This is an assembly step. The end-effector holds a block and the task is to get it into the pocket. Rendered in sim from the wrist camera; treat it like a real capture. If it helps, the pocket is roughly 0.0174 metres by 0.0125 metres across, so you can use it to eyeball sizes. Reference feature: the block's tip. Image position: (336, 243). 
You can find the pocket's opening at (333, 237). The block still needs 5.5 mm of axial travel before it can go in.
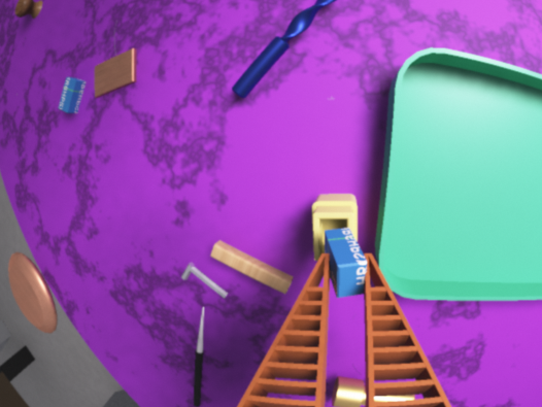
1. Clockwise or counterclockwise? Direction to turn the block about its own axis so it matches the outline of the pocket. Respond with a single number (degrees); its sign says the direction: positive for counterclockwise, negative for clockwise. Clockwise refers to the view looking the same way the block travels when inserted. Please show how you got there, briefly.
Across its tip, its midline runs from (325, 245) to (346, 242)
Matched to the pocket, that would run from (325, 245) to (346, 242)
So it's rolled about 0°
=> 0
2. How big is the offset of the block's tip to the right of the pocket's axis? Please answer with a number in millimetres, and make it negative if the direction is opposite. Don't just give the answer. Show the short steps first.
Tip at (336, 243), pocket at (333, 237)
Gap along the axis ≈ 5.5 mm
Pushed straight in, it lands at (336, 239)
Its miss has a component of 3.5 px right
Scale that way ≈ 2.2 px/mm
Offset = 3.5 / 2.2 = 1.6 mm
=> 1.6
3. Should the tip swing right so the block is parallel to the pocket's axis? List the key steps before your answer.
Tip at (336, 243)
20 mm back along its center line: (347, 271)
If it were straight, that would be at (334, 261)
The difference has a component of 14.3 px right
At about 2.64 px/mm, that's 14.3 / 2.64 = 5.4 mm
Its rear end leans asin(5.4 / 20) = 16° that way, so its tip points left
=> yes
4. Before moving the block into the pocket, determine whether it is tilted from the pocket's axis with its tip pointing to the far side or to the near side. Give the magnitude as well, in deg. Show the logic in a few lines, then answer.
Tip at (336, 243)
20 mm back along its center line: (347, 271)
If it were straight, that would be at (334, 261)
The difference has a component of 9.4 px to the far side
At about 2.41 px/mm, that's 9.4 / 2.41 = 3.9 mm
Its rear end leans asin(3.9 / 20) = 11° that way, so its tip points to the near side
=> near side, 11 degrees
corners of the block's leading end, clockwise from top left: (325, 230), (347, 228), (346, 255), (325, 258)
